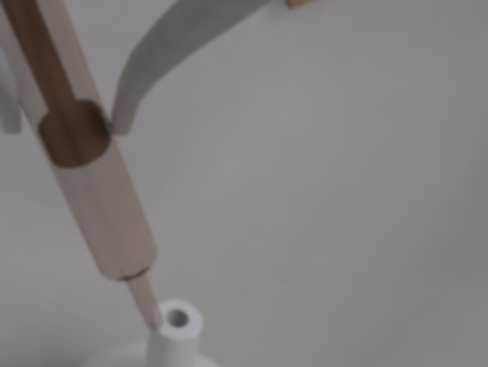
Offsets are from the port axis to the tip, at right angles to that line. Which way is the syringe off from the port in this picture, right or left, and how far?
Left, 5 mm
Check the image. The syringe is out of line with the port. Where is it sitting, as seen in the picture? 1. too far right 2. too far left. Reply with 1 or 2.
2
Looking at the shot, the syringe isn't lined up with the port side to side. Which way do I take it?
Right
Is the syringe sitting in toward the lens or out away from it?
in
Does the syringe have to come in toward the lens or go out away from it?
out
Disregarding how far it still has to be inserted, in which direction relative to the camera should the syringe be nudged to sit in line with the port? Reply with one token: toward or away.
away
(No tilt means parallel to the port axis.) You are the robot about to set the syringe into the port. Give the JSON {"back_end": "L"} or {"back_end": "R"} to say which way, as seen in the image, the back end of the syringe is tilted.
{"back_end": "L"}
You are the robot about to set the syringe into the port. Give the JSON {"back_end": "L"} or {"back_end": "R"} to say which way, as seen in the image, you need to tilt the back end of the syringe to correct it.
{"back_end": "R"}
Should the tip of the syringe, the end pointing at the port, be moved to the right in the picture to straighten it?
No
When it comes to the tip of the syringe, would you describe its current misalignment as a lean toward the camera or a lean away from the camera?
Away
